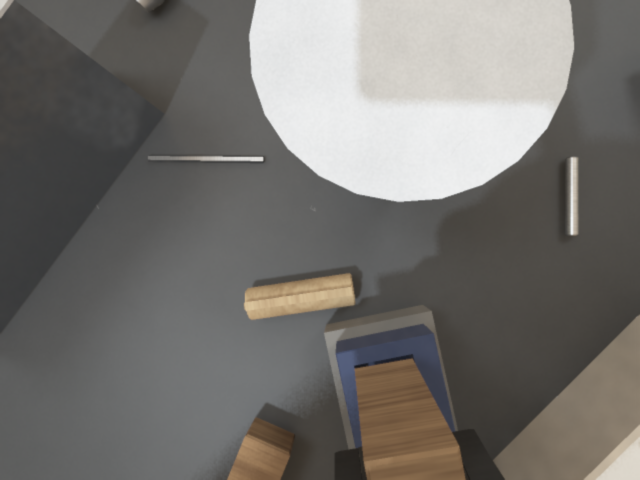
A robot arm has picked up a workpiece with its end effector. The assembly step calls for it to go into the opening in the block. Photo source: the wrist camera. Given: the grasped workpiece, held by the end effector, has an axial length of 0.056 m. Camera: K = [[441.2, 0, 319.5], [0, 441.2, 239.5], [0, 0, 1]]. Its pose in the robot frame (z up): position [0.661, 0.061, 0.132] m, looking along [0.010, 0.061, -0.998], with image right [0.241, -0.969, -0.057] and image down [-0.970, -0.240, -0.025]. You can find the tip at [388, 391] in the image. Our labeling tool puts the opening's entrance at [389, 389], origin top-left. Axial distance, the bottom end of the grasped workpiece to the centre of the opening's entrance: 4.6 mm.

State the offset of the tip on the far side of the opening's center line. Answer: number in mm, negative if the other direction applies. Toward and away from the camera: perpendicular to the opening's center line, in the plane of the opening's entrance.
-1.1
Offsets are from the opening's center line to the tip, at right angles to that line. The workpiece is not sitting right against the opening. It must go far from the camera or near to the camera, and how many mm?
Far from the camera, by 1.1 mm.
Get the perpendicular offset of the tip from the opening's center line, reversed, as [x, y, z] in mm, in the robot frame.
[-0.7, -1.0, 0.0]
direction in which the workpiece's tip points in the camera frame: [0.05, -0.04, 1.00]
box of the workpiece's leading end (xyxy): [357, 360, 420, 421]
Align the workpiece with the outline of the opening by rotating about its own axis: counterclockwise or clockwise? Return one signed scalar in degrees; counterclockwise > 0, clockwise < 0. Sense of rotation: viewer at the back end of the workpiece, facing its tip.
1
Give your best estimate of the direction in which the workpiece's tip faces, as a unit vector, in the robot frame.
[0.06, 0.03, -1.00]
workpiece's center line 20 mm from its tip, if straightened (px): [395, 414]
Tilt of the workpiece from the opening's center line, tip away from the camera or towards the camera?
towards
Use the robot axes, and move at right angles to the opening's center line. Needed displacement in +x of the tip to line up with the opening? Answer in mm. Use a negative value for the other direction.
-0.7
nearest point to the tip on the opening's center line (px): [391, 394]
